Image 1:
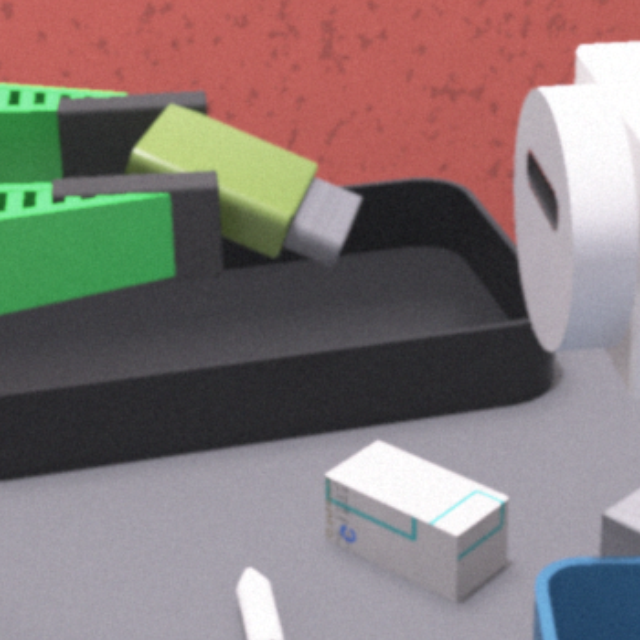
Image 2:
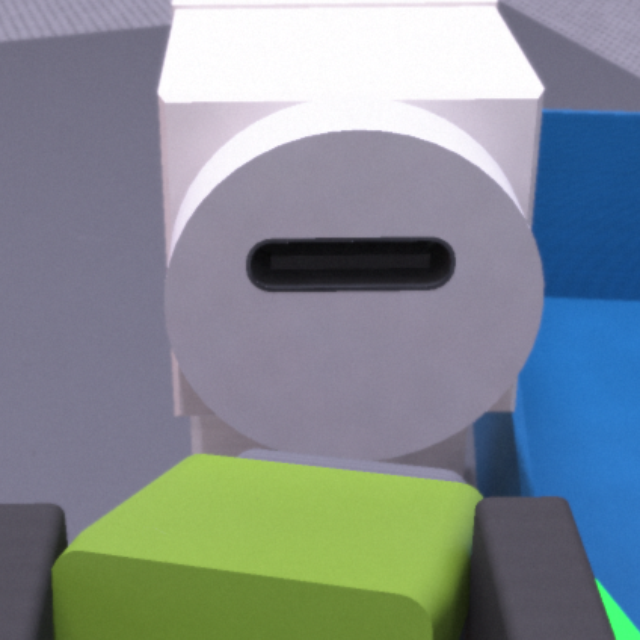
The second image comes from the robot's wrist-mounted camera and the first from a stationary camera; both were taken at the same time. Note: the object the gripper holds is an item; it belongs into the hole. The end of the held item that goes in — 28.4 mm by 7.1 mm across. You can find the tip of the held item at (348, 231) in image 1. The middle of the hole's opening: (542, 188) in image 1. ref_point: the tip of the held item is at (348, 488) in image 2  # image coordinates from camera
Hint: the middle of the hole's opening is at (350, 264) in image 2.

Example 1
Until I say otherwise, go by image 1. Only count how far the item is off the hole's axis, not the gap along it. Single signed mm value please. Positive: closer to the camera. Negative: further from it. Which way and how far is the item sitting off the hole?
-5.9
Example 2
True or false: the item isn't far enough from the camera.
False
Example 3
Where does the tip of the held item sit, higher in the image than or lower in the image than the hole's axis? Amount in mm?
6.3 mm lower
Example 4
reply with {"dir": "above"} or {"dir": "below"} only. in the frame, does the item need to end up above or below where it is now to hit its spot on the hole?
{"dir": "above"}
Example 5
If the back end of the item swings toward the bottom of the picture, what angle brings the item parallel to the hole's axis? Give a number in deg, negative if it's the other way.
26.7
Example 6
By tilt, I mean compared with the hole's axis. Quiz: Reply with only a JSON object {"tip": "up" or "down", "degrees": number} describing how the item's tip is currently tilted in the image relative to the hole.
{"tip": "down", "degrees": 26.7}
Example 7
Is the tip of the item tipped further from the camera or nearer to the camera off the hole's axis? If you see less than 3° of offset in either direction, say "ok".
nearer
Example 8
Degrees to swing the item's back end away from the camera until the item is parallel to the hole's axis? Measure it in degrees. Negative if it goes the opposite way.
-5.9
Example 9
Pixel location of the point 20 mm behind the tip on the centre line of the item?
(259, 193)
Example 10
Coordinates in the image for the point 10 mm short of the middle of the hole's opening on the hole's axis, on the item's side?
(494, 191)
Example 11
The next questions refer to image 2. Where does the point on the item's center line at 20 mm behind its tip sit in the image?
(307, 539)
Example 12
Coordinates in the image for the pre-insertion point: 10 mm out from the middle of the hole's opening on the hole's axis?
(355, 298)
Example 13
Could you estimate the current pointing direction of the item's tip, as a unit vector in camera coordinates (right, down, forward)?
[0.26, -0.06, 0.96]
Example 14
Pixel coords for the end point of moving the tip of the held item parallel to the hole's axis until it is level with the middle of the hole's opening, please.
(331, 315)
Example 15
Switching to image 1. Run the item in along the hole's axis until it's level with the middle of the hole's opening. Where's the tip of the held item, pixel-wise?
(537, 219)
